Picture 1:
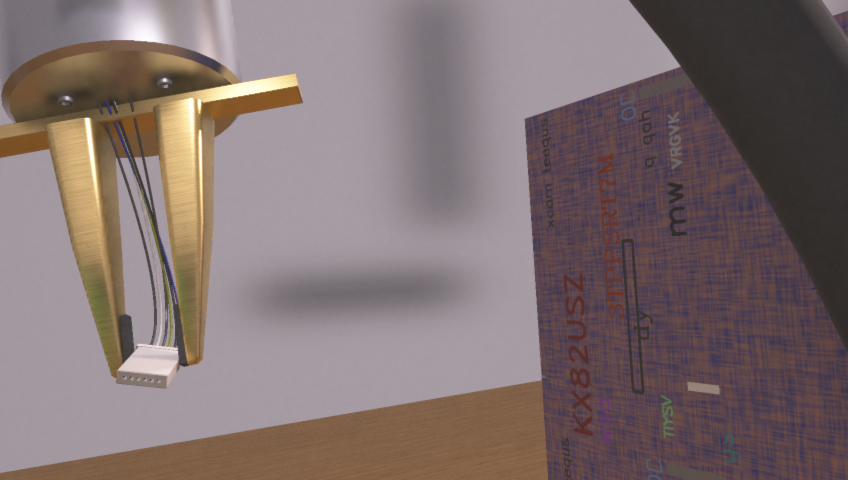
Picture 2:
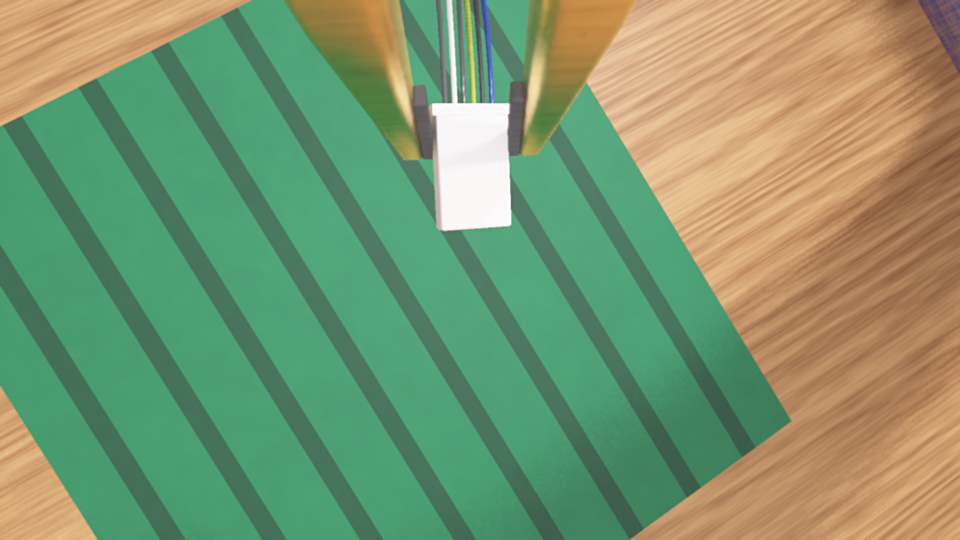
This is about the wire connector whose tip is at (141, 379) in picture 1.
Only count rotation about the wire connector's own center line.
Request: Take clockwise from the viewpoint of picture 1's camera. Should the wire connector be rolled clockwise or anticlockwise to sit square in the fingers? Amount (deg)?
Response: Anticlockwise, 19 degrees

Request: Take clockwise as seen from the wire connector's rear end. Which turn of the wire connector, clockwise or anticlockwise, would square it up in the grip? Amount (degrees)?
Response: Clockwise, 19 degrees

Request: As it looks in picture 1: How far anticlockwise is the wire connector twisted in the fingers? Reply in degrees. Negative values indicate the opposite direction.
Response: -19

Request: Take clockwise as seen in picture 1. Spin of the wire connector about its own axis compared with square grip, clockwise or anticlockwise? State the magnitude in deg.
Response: Clockwise, 19 degrees

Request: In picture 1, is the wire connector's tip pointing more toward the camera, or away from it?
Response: Toward
